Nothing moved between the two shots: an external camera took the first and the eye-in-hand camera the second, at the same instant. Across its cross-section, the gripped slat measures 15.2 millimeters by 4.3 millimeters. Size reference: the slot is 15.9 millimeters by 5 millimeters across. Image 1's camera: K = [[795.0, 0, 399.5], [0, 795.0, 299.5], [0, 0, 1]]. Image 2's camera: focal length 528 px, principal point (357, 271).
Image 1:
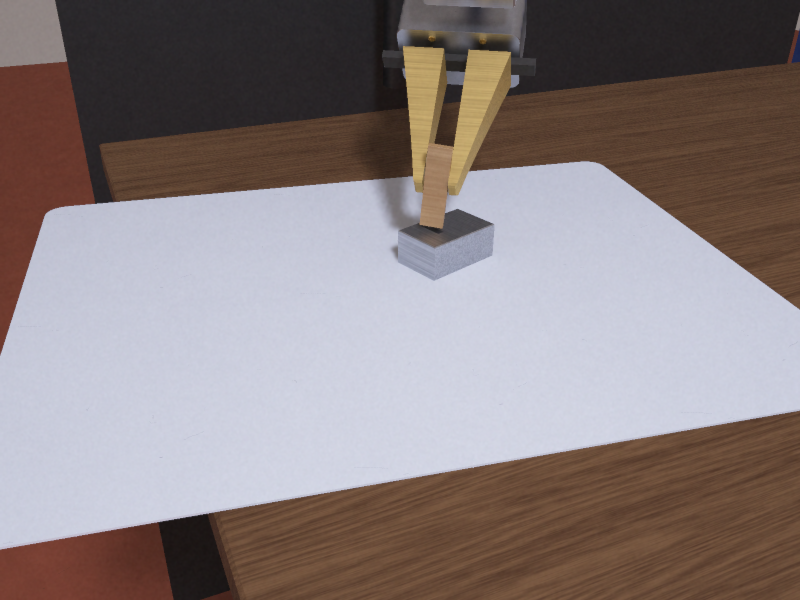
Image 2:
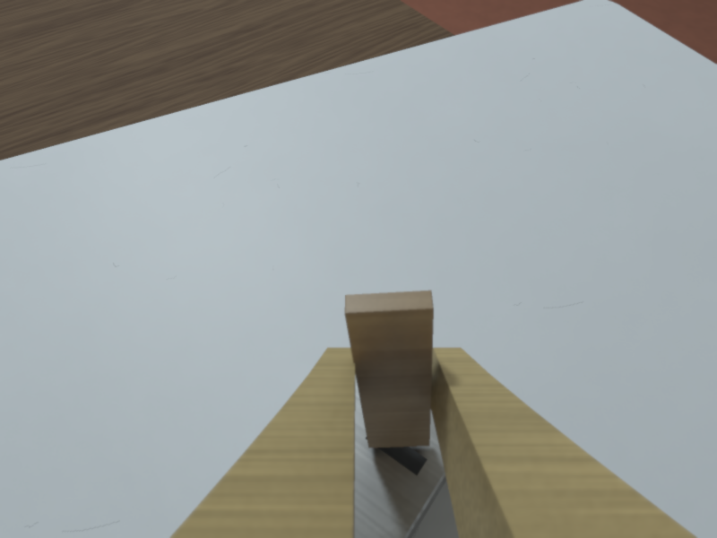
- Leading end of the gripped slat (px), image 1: (431, 225)
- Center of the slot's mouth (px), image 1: (432, 229)
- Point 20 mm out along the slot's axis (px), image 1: (433, 200)
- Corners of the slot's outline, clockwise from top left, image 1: (421, 226), (427, 224), (443, 231), (438, 233)
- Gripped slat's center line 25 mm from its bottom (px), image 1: (435, 191)
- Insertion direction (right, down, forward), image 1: [-0.01, 0.87, 0.50]
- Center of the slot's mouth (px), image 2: (395, 448)
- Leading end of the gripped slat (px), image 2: (398, 438)
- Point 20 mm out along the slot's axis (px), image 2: (400, 418)
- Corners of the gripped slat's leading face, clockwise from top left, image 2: (368, 431), (428, 429), (429, 446), (368, 448)
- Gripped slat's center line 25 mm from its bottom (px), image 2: (395, 390)
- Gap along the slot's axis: 3.2 mm
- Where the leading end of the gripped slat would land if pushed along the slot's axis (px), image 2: (397, 443)
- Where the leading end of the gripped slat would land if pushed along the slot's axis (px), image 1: (431, 229)

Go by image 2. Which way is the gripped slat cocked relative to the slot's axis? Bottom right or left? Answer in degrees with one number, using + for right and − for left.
6

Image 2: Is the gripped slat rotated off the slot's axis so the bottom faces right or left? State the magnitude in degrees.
6° right

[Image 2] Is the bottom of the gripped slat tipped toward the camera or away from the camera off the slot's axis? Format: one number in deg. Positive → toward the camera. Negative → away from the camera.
3

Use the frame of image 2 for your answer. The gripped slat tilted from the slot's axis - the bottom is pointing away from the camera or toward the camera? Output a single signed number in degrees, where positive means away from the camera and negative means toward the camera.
-3

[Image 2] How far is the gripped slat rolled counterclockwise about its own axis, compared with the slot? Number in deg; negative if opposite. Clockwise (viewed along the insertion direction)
36

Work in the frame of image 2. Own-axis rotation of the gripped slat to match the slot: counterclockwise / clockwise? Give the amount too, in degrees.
36° clockwise

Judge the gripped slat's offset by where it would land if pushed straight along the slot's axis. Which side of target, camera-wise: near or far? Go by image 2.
Far.

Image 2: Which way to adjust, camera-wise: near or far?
Near.

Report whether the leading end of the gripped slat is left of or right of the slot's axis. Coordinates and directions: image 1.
Left

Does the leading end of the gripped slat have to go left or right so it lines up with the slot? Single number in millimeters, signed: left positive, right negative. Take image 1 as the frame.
-0.8
